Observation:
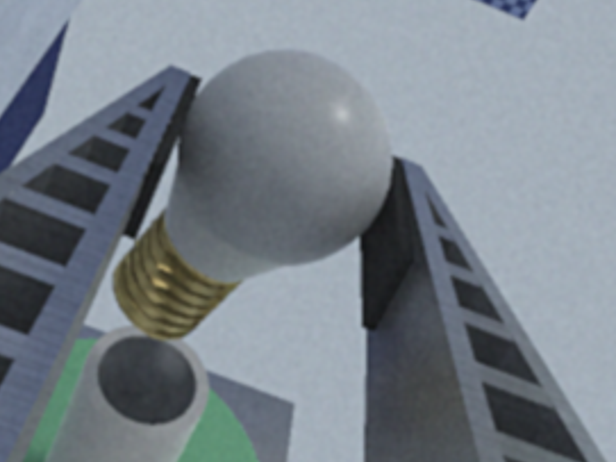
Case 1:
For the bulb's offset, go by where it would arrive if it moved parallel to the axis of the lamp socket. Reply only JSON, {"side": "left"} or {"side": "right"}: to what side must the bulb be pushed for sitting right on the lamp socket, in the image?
{"side": "right"}
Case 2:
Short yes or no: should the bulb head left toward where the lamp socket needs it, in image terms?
No
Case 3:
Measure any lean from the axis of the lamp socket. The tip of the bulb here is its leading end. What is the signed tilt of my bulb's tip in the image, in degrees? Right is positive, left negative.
-14°
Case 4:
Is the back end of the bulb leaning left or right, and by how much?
Right, 14°
